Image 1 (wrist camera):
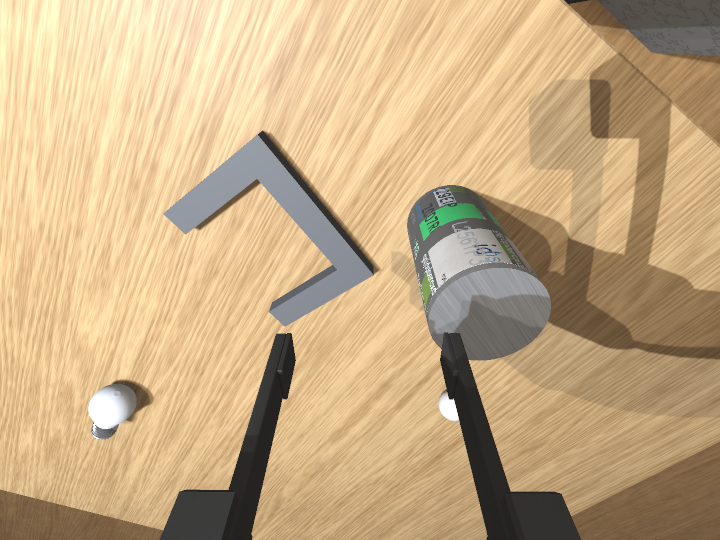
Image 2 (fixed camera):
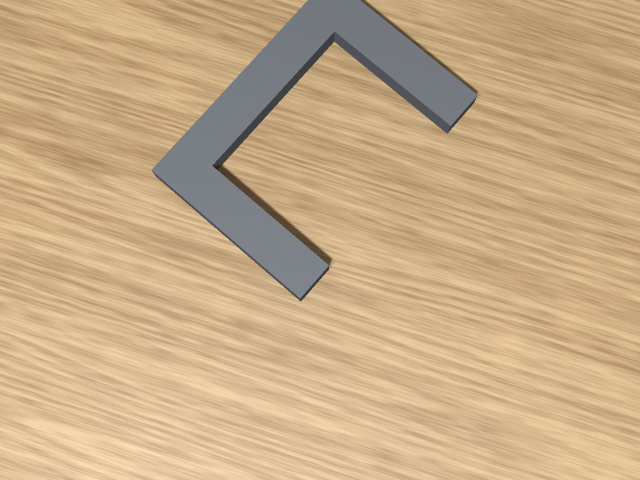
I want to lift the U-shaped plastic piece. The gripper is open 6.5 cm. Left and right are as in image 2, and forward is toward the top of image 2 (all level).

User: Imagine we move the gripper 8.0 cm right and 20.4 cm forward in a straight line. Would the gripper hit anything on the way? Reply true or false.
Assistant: false
